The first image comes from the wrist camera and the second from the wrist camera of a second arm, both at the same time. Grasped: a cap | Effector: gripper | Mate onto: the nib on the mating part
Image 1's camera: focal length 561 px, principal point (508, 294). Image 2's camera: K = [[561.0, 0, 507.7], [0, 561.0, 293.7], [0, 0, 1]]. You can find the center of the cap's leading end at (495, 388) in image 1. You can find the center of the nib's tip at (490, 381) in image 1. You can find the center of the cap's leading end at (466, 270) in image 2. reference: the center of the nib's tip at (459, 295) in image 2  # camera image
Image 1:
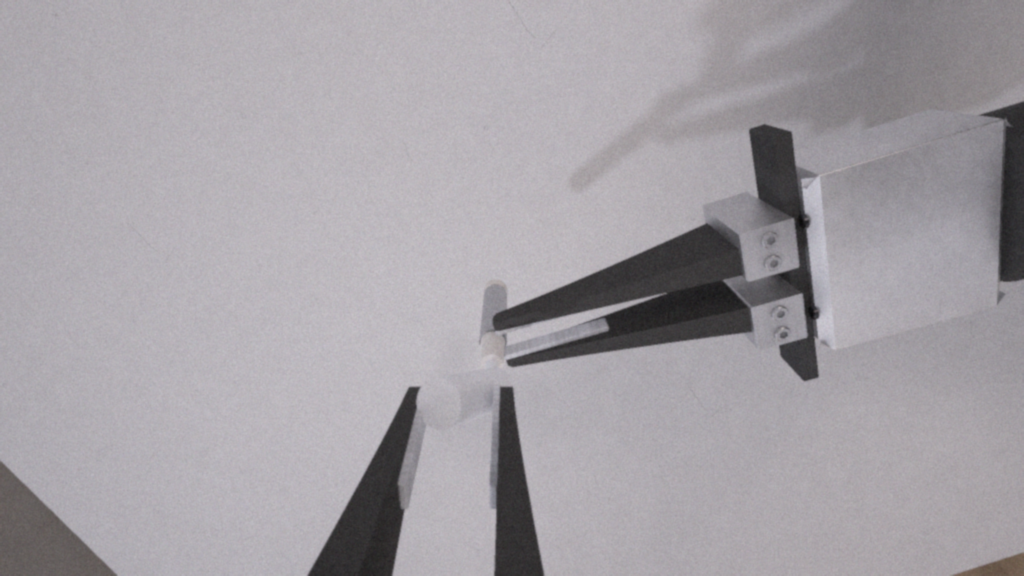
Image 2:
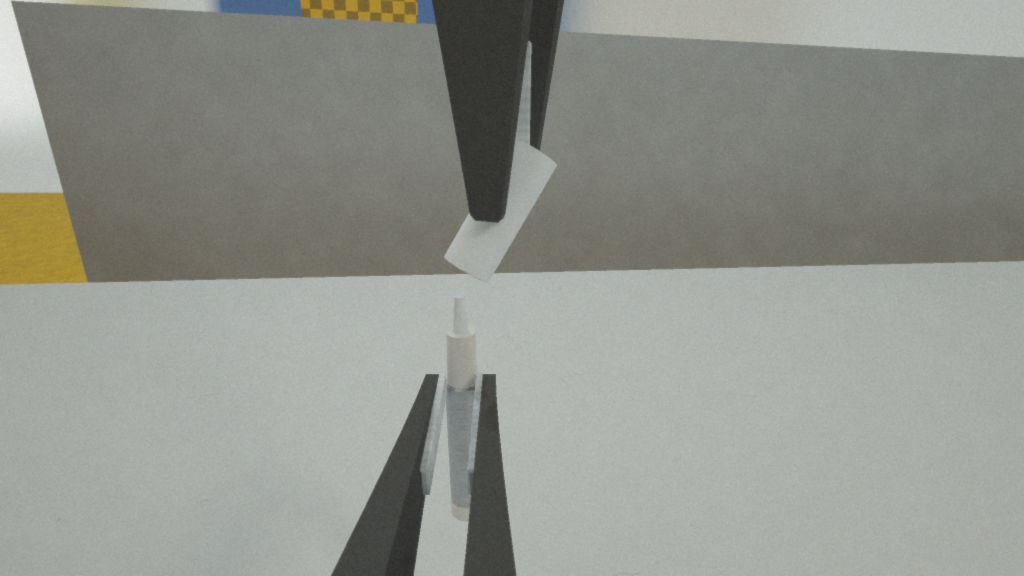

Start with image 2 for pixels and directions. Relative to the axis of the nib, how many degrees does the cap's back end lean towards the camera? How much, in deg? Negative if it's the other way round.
-15

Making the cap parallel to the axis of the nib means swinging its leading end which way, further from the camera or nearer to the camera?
Further

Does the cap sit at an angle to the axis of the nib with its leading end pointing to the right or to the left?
Left

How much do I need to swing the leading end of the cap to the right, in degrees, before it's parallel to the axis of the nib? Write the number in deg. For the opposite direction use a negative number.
32

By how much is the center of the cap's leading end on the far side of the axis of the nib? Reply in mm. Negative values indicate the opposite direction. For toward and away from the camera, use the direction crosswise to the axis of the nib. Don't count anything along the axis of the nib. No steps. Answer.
-2.8
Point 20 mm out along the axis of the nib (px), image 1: (488, 418)
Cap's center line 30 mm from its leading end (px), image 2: (524, 168)
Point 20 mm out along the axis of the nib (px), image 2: (456, 224)
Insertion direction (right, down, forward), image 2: [0.00, 0.91, 0.41]
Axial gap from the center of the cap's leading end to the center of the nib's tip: 8.6 mm
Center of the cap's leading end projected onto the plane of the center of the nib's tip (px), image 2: (467, 300)
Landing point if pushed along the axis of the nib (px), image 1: (496, 373)
